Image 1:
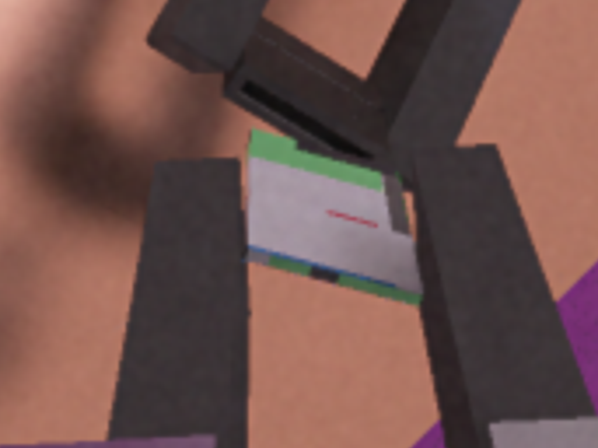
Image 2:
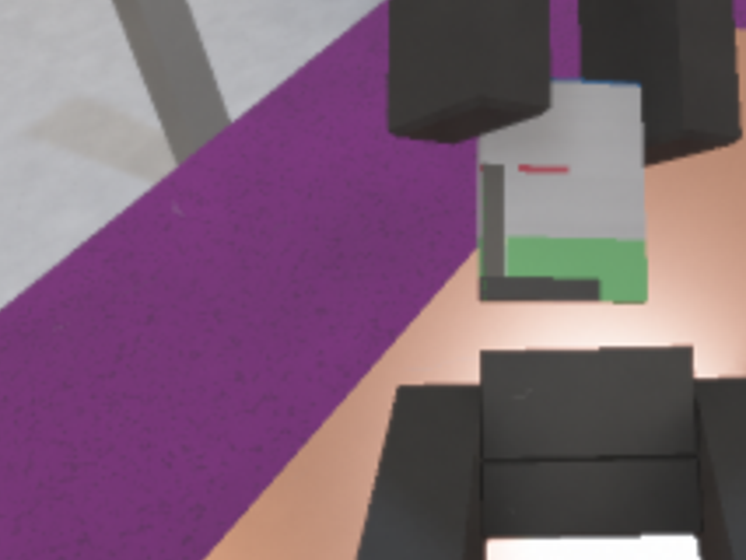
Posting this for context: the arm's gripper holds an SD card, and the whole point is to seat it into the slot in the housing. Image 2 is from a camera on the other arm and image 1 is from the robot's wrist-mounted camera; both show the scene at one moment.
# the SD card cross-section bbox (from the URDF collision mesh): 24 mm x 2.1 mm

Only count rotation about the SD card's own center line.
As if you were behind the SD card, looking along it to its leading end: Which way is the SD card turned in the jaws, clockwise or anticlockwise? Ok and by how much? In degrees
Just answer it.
20° clockwise
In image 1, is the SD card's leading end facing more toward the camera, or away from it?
Away
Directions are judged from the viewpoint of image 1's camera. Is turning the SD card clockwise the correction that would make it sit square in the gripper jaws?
No
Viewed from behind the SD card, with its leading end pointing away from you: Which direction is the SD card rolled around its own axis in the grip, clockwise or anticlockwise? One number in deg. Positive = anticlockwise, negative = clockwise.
-20
